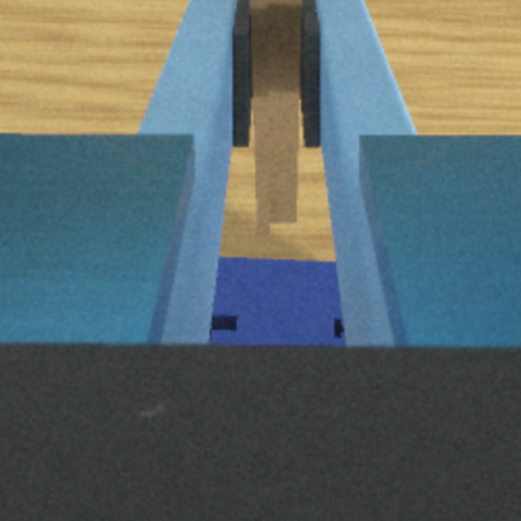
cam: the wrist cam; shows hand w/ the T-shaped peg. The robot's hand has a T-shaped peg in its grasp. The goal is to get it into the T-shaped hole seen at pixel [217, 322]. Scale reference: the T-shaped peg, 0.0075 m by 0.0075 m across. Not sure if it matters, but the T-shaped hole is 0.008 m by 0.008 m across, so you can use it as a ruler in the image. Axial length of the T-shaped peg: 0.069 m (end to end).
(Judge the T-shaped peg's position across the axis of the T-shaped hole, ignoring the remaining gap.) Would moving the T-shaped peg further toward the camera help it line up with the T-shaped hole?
Yes

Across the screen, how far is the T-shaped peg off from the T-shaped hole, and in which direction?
13.2 mm to the right

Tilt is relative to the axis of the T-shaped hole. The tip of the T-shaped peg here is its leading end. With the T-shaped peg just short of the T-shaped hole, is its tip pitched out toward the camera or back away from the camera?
Out toward the camera
